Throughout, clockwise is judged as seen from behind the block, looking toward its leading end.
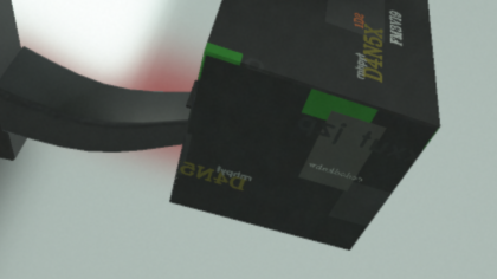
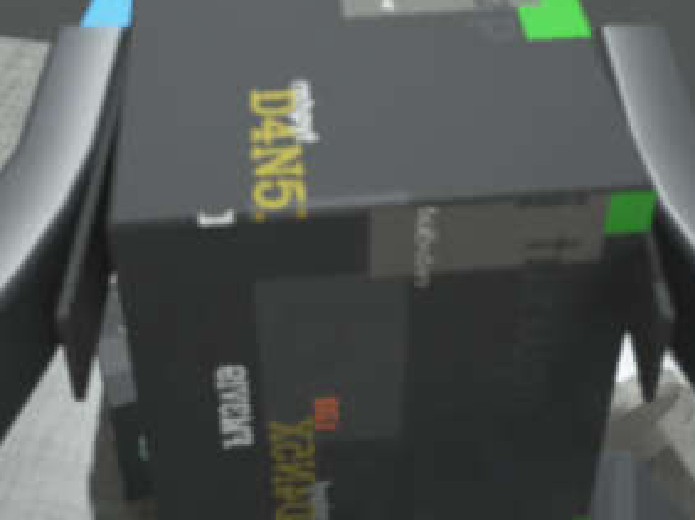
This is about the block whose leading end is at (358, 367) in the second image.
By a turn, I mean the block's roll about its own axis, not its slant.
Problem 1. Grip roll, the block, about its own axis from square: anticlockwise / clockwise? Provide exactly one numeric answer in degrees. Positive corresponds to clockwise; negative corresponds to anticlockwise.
-5
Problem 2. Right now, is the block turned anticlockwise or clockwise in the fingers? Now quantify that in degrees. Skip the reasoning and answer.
Anticlockwise, 5°
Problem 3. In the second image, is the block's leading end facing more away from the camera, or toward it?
Away
